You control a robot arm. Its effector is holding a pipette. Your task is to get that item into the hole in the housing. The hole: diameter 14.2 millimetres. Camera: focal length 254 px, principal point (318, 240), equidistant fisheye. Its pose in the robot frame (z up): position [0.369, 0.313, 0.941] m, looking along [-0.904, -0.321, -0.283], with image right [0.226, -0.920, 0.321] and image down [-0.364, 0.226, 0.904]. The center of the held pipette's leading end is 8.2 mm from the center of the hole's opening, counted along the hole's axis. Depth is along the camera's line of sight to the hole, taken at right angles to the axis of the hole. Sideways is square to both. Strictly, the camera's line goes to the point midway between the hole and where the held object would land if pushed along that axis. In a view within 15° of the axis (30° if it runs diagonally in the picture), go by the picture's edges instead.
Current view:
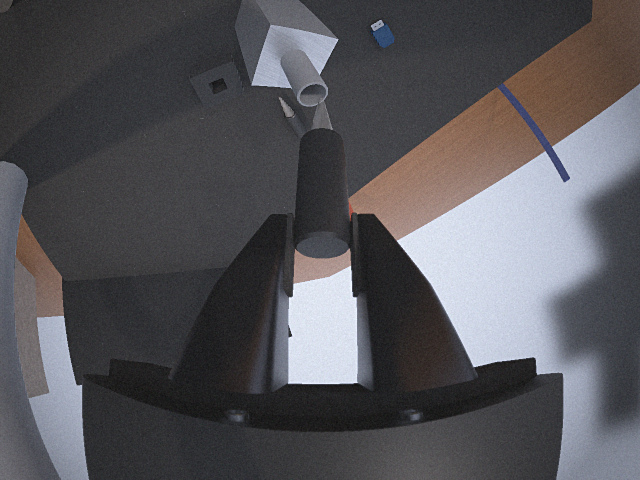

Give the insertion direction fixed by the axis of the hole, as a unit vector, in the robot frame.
[0.00, 0.00, -1.00]
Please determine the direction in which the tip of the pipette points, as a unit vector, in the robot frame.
[-0.08, -0.35, -0.93]
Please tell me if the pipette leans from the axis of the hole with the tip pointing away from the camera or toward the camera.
Away
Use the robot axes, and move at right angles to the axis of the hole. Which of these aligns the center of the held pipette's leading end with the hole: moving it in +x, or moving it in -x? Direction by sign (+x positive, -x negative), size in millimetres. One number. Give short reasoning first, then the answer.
Move right ≈ -2.4 mm, along [0.56, -0.83, 0.00]
Move away from the camera ≈ 2.1 mm, along [-0.83, -0.56, 0.00]
x: -2.4 × 0.56 + 2.1 × -0.83 = -3.1 mm
So: -3.1
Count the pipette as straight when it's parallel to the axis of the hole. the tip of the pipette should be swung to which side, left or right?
left
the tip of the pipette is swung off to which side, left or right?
right
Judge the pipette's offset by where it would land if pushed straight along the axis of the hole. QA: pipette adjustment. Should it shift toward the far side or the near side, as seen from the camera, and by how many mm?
Far side, 2.1 mm
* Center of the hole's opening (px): (313, 95)
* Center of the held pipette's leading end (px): (321, 99)
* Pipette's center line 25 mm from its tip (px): (321, 130)
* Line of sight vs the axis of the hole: 43 degrees
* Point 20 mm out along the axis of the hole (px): (326, 120)
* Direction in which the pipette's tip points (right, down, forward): [0.00, -0.89, 0.45]
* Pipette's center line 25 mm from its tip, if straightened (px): (340, 135)
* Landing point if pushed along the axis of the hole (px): (315, 90)
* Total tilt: 21 degrees
